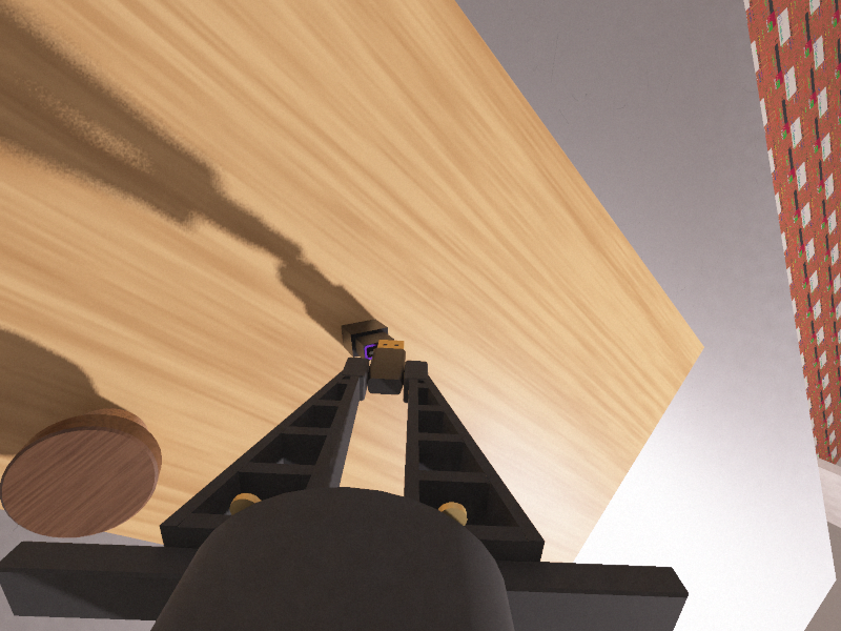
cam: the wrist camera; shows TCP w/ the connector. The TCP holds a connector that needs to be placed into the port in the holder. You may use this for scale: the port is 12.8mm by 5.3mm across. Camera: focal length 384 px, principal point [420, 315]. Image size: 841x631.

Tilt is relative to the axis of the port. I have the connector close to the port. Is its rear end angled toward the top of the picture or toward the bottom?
Bottom

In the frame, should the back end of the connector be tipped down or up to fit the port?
up

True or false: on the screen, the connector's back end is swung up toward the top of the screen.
False

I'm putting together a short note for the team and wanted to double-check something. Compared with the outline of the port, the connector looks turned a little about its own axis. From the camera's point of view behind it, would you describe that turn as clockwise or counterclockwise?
Clockwise

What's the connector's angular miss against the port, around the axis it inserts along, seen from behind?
6.2 degrees clockwise

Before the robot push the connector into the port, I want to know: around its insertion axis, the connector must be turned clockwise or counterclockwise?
Counterclockwise

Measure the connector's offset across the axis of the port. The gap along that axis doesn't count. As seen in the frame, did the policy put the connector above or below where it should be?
Above

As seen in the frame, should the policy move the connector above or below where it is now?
Below

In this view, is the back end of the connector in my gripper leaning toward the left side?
Yes

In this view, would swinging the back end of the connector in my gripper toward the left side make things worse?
Yes

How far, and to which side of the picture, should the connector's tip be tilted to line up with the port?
25.6° to the left

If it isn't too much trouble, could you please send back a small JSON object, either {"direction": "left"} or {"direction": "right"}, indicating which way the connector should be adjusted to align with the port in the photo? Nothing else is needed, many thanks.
{"direction": "left"}

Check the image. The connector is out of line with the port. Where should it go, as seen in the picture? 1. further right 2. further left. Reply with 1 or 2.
2
